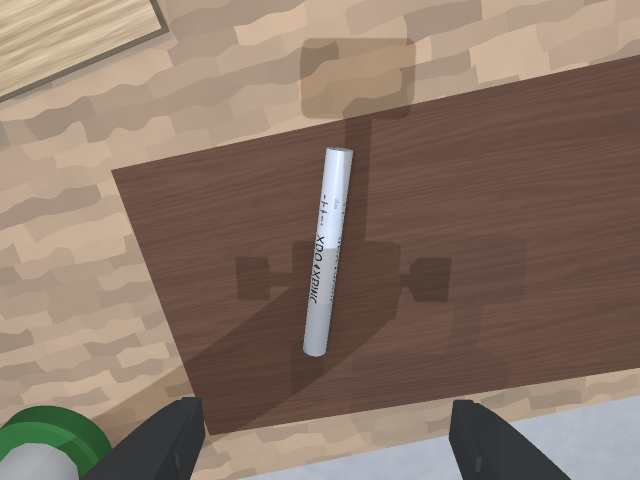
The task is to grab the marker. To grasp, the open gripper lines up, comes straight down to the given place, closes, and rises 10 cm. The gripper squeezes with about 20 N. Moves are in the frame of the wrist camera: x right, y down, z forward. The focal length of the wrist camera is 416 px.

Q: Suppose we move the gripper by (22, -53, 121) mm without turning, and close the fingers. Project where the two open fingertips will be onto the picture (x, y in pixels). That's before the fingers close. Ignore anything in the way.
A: (289, 257) and (426, 258)

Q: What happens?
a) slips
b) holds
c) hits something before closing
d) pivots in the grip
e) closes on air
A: b
